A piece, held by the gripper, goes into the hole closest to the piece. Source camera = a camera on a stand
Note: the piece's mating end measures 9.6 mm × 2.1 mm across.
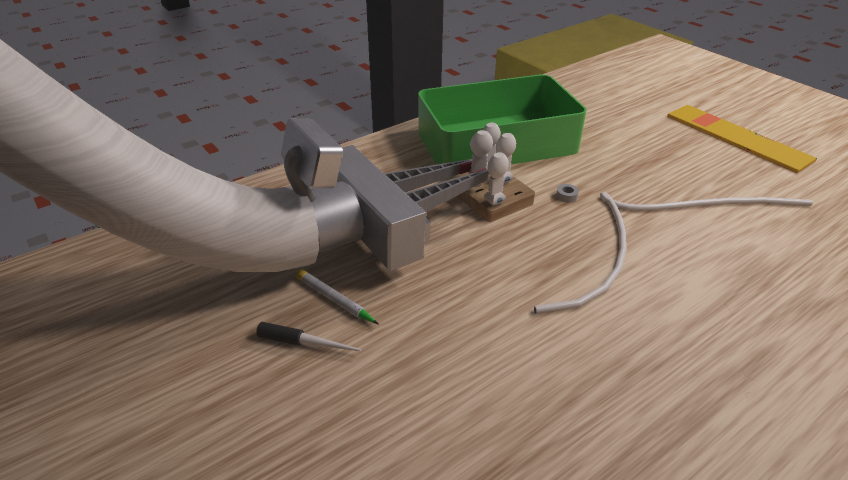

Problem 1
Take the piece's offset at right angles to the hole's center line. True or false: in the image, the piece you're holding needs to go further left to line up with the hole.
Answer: False
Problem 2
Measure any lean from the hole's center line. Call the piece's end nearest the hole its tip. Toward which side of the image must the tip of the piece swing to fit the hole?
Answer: Right
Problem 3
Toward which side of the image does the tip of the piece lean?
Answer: Left
